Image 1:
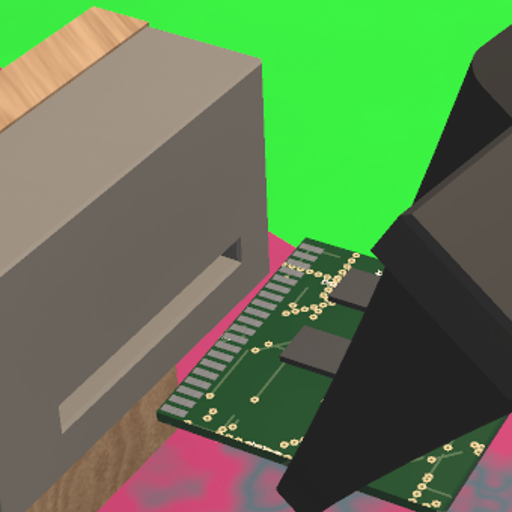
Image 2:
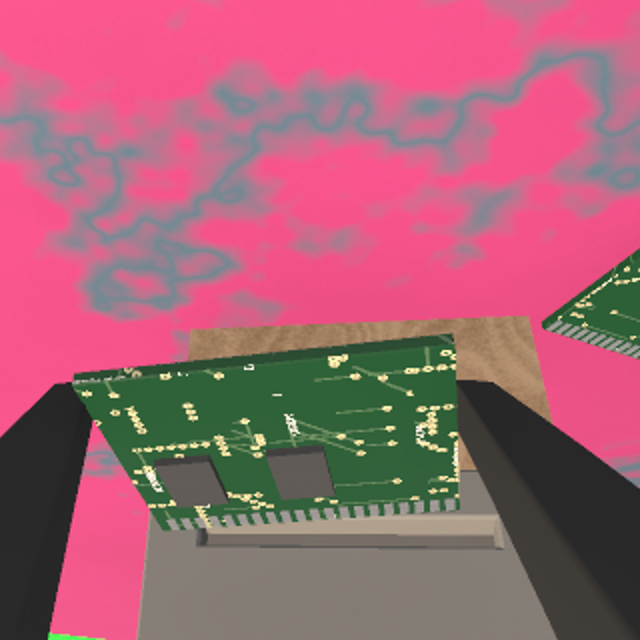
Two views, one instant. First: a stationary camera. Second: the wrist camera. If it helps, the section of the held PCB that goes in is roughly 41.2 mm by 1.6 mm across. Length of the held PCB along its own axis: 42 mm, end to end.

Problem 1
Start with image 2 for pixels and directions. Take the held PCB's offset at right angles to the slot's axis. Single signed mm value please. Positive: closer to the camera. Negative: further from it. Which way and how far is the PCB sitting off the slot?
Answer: 1.0
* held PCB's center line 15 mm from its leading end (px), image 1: [329, 354]
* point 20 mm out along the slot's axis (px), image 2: [334, 472]
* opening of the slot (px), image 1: [156, 329]
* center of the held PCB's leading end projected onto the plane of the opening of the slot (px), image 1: [174, 302]
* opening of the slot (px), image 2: [344, 531]
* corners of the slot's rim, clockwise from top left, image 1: [61, 406], [238, 241], [240, 261], [64, 428]
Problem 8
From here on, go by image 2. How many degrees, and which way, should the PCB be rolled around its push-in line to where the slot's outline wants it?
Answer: 3° clockwise.
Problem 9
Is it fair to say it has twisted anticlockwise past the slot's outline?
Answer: Yes
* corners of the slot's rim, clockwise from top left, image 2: [201, 518], [495, 518], [500, 545], [199, 543]
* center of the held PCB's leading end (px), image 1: [234, 323]
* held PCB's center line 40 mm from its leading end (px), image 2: [258, 367]
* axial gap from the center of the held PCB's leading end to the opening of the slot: 10.1 mm
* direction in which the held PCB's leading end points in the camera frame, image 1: [-0.89, -0.28, 0.36]
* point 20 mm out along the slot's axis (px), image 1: [278, 374]
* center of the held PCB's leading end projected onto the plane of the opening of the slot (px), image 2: [312, 543]
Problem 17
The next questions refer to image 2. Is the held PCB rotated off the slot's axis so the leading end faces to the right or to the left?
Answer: right
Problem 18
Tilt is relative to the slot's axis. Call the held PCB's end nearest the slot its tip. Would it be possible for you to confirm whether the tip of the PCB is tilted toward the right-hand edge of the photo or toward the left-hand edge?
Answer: It is tilted toward the right-hand edge.
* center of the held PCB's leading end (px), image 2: [306, 515]
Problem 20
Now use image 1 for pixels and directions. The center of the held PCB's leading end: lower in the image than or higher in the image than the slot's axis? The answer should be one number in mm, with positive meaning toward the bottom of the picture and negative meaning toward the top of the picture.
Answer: -4.5
